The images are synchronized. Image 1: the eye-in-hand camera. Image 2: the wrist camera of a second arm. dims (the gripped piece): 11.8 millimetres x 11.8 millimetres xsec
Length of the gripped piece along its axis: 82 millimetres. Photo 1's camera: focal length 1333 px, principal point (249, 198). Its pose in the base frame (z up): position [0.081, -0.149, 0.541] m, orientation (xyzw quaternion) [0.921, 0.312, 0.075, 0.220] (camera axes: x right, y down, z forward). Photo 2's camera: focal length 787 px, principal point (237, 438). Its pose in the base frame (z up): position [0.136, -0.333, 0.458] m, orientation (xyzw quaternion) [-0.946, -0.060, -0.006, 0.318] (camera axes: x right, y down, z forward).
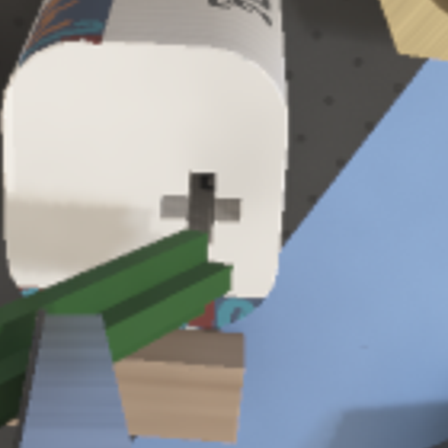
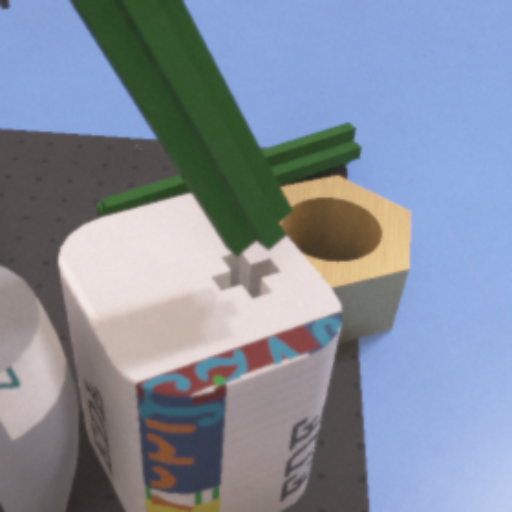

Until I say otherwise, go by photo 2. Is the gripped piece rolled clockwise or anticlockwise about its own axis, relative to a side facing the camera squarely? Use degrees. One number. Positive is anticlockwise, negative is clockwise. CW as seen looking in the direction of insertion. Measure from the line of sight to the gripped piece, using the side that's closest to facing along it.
14

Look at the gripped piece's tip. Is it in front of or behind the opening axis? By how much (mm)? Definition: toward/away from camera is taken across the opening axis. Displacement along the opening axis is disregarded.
In front, 3.2 mm

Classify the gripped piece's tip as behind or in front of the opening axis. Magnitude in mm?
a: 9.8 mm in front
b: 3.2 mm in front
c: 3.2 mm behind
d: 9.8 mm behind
b

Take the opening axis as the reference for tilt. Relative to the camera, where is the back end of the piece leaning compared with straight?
Toward the camera

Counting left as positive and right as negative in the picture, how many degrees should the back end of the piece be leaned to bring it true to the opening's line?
-29°
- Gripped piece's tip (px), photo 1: (196, 270)
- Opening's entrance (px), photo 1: (200, 208)
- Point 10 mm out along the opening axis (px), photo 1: (198, 241)
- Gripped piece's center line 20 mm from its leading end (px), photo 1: (125, 304)
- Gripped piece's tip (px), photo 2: (260, 231)
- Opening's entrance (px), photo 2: (246, 274)
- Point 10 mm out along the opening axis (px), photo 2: (249, 228)
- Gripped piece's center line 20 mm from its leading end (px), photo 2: (202, 130)
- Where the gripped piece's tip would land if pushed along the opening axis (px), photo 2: (255, 287)
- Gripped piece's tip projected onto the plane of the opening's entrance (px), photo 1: (199, 230)

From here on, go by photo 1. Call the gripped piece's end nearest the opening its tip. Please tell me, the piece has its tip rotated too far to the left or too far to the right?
Too far to the right.

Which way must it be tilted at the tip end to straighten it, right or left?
left
